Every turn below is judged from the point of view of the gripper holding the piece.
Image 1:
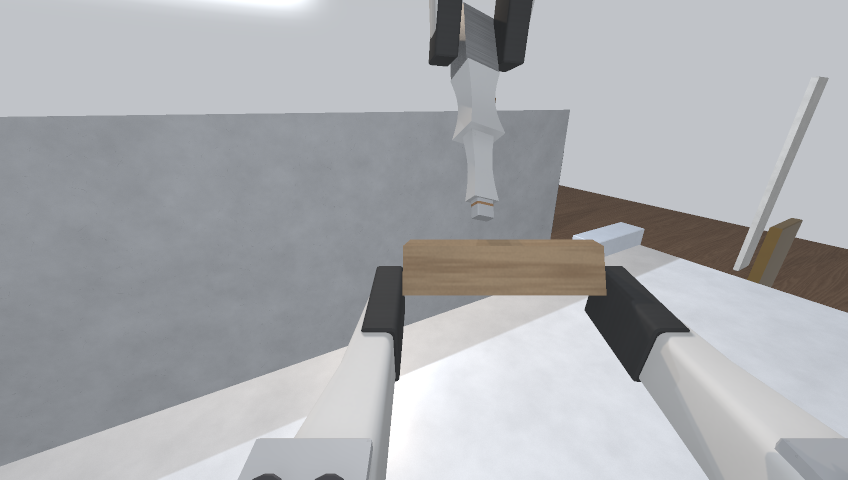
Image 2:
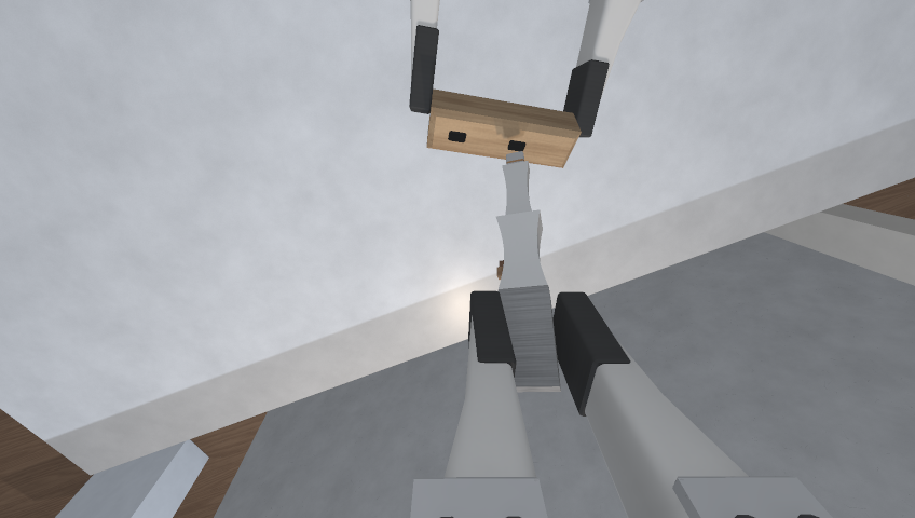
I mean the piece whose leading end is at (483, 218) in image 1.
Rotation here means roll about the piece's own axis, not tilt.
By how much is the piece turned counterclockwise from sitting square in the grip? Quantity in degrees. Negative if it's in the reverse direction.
19

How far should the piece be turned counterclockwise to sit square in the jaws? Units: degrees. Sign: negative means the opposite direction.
-19

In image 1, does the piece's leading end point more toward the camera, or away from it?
toward
